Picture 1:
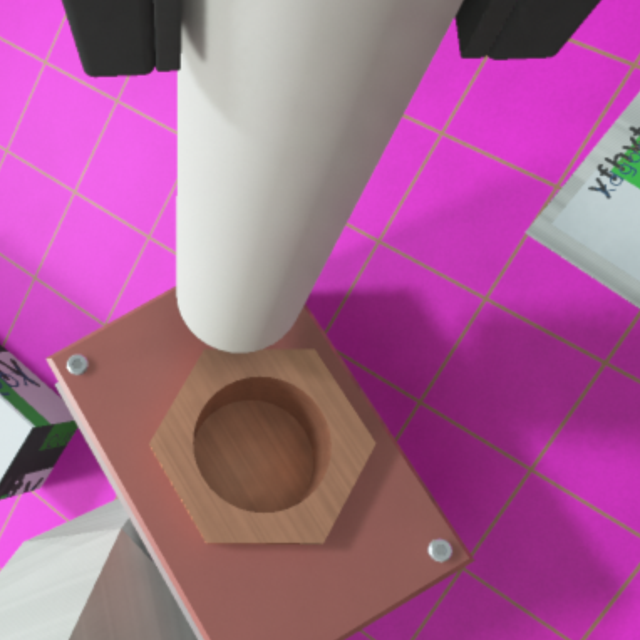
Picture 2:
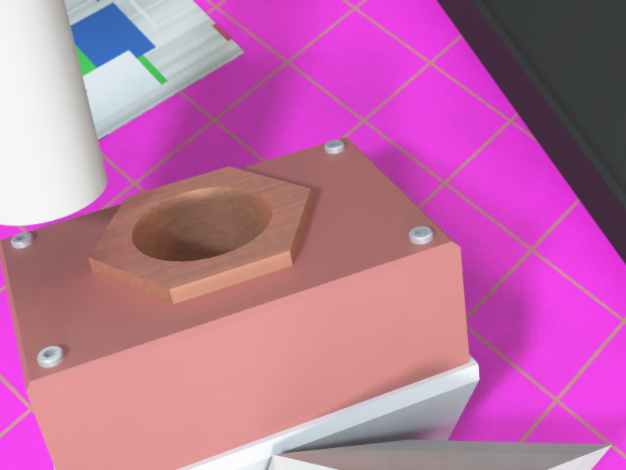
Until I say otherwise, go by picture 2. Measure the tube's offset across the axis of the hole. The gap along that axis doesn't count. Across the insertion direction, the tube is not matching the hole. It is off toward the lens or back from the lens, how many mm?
Back from the lens, 9 mm.
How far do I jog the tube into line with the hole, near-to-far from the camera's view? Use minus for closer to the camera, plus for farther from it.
-9 mm
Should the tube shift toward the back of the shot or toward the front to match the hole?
Toward the front
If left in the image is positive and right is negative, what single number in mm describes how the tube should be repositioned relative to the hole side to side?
-29 mm
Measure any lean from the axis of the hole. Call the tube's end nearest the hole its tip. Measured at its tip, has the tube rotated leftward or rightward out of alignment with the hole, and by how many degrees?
Leftward, 2°
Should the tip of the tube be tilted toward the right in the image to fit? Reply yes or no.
yes
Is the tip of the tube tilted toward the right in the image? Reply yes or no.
no
